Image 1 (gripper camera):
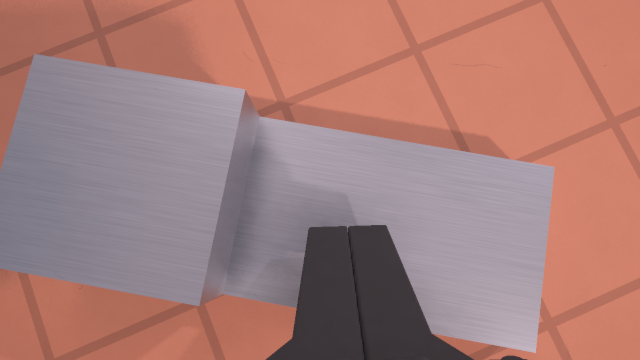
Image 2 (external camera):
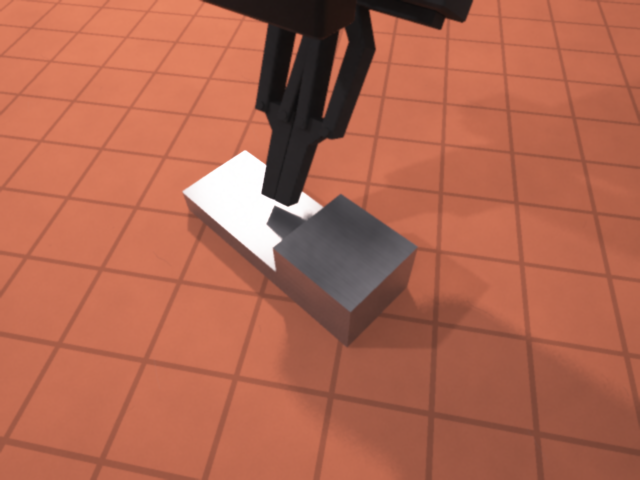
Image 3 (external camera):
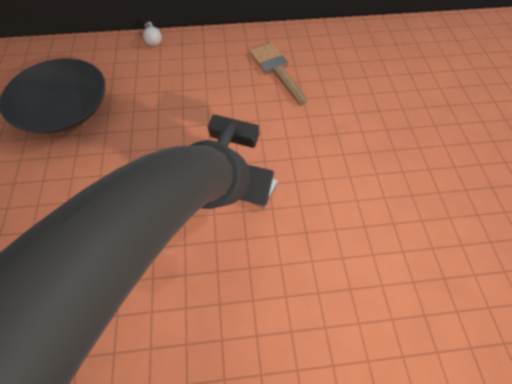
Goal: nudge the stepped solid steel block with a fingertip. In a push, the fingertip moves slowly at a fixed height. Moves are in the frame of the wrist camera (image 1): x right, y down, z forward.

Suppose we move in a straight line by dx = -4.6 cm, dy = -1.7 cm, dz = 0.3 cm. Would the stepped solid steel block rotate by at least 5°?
No

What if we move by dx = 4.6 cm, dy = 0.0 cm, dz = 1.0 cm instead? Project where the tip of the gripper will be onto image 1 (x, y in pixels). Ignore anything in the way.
(513, 240)

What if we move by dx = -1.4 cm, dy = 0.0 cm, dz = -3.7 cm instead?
(273, 284)

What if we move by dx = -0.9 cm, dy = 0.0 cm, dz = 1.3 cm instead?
(313, 240)
